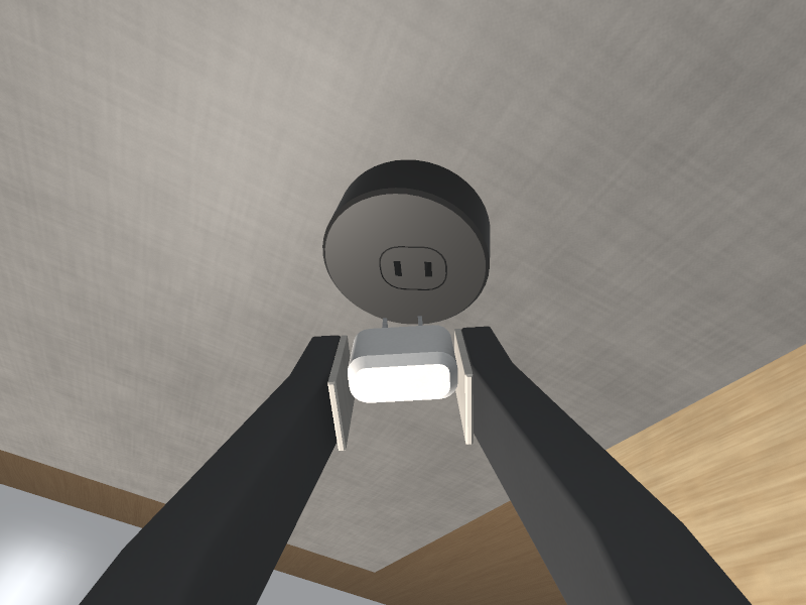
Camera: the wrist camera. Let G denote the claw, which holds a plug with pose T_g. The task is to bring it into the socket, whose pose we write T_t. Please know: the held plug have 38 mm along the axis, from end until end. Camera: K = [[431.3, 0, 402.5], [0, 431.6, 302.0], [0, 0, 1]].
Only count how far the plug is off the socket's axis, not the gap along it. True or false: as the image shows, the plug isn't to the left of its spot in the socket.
True
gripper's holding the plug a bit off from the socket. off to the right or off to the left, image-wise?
to the right
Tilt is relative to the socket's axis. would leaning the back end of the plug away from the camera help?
yes
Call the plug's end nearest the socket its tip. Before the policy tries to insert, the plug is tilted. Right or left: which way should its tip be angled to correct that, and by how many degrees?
Right, 5 degrees
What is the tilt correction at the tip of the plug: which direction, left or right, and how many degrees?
Right, 5°
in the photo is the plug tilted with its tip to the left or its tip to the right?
left
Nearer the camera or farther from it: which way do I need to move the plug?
Nearer the camera.
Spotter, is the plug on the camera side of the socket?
No
